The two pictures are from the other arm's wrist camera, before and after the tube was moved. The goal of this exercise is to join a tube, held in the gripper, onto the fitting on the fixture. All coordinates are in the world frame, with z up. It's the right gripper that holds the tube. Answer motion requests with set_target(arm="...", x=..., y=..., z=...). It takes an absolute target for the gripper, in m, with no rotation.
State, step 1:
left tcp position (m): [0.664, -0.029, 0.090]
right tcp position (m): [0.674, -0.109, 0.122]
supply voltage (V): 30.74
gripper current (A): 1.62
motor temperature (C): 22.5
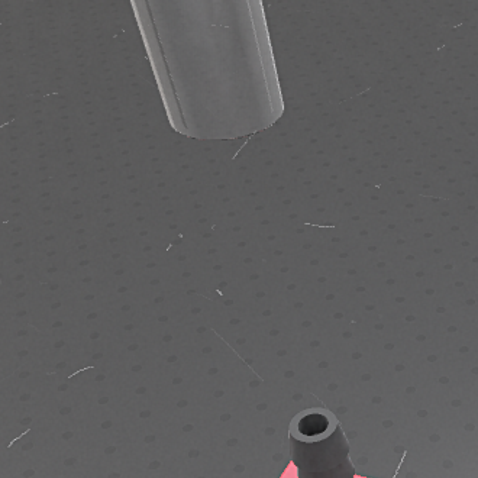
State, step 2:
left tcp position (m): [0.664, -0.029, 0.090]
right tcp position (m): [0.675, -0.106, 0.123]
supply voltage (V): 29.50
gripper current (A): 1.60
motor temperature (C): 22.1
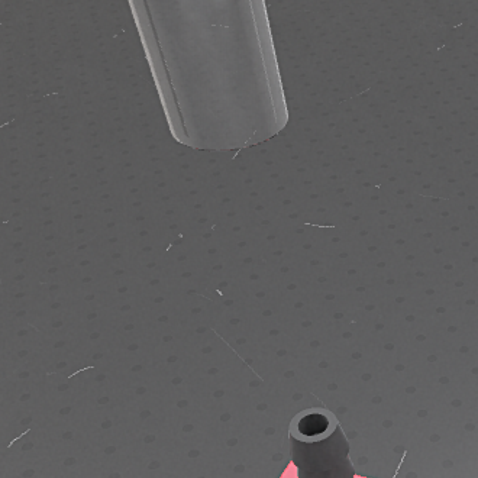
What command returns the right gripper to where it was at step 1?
set_target(arm="right", x=0.674, y=-0.109, z=0.122)
